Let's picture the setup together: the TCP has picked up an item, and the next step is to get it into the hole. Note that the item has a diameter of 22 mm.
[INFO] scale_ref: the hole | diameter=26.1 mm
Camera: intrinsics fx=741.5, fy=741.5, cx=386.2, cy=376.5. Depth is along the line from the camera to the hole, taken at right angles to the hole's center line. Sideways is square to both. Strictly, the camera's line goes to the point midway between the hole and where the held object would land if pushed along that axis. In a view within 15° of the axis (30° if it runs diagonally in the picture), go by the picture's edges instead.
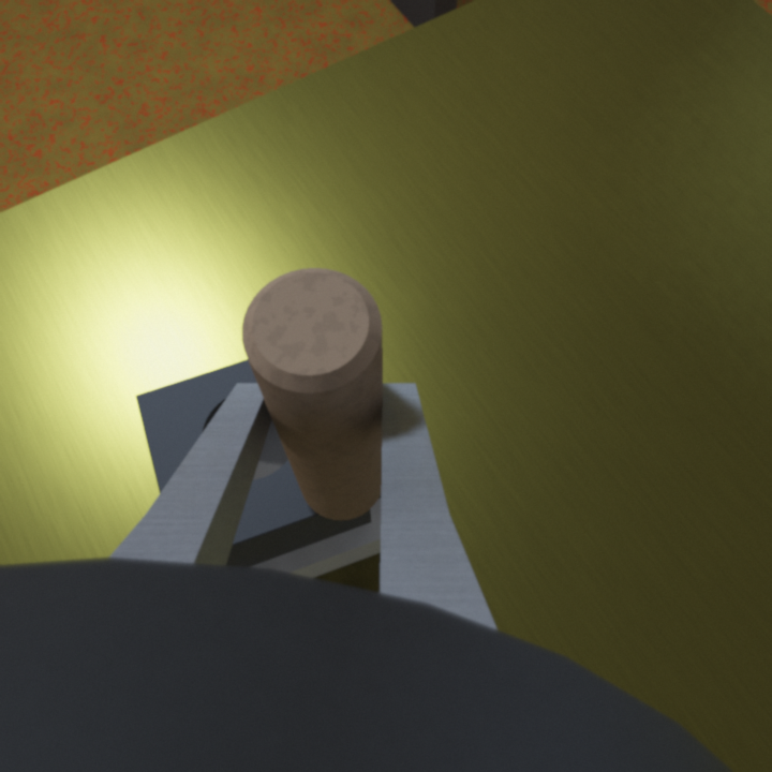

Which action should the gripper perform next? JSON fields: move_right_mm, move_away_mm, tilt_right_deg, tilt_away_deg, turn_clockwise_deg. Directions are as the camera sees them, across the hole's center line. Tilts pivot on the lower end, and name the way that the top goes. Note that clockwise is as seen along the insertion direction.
{"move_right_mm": -19.1, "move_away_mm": 21.4, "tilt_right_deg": 0, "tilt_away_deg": 2, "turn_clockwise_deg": 0}
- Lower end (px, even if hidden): (342, 480)
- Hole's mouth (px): (249, 434)
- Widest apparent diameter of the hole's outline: 98 px
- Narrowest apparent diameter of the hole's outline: 88 px
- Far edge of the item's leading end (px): (331, 450)
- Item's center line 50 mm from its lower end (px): (328, 412)
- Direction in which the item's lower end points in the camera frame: [0.00, 0.40, 0.92]
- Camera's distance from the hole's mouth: 20.5 cm
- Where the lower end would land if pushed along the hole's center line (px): (342, 481)
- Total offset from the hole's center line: 28.7 mm
